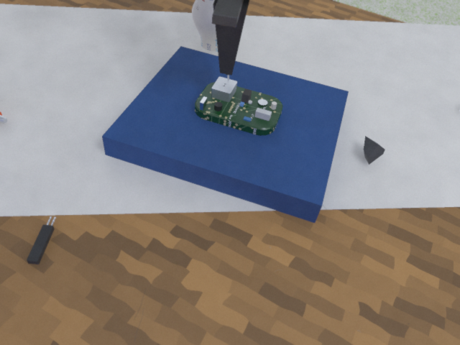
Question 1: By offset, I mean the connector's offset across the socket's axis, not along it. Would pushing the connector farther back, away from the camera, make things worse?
Yes
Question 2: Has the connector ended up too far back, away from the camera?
Yes
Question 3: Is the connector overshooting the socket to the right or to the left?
right
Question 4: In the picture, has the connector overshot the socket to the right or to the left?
It has overshot to the right.
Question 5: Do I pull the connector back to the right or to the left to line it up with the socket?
left
